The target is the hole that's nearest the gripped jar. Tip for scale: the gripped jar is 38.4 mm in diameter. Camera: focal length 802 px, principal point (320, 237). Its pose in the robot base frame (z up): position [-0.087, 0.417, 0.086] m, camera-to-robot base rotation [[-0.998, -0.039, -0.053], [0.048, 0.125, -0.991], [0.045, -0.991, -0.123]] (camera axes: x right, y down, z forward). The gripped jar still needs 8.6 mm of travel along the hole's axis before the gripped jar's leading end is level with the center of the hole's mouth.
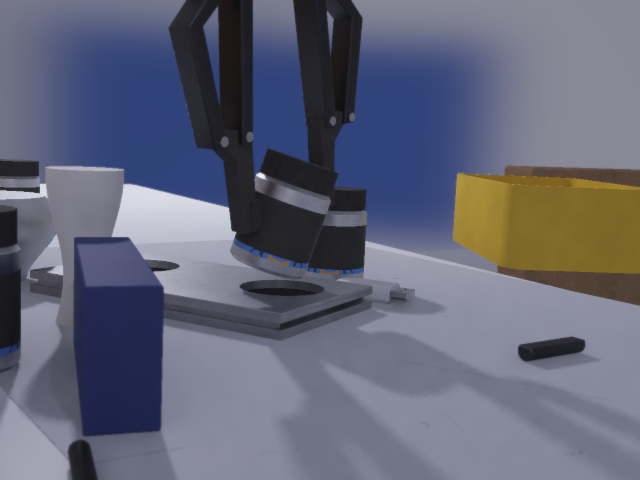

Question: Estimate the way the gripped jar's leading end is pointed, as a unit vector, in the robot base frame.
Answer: [0.29, 0.01, -0.96]

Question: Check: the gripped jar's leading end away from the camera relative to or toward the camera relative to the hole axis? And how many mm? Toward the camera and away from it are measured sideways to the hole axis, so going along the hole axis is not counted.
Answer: Unclear from this view: probably between 2.0 mm away and 14.0 mm away. A closer look or another angle would help.

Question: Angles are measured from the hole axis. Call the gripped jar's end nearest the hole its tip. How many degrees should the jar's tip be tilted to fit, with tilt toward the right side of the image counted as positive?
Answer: 17°

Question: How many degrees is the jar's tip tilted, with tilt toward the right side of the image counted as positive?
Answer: -17°

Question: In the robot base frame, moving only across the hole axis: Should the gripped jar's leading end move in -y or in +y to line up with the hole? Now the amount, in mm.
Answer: Unclear from this view: somewhere between 0.0 mm and 11.0 mm +y. A closer look or another angle would help.

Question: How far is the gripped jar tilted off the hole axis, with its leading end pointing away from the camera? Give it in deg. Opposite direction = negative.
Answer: 0

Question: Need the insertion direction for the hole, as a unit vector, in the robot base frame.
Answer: [0.00, 0.00, -1.00]

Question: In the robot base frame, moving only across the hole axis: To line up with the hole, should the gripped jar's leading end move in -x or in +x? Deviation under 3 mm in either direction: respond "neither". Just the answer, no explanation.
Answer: -x

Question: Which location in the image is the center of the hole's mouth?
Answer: (282, 287)

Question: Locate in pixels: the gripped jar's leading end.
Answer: (265, 266)

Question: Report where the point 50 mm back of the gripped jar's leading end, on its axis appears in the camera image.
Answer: (299, 170)

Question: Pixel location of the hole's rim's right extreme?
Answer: (324, 288)

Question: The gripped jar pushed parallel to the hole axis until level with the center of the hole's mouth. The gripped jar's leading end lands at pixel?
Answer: (265, 283)

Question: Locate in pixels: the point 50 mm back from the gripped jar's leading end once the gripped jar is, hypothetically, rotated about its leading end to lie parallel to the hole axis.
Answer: (269, 164)
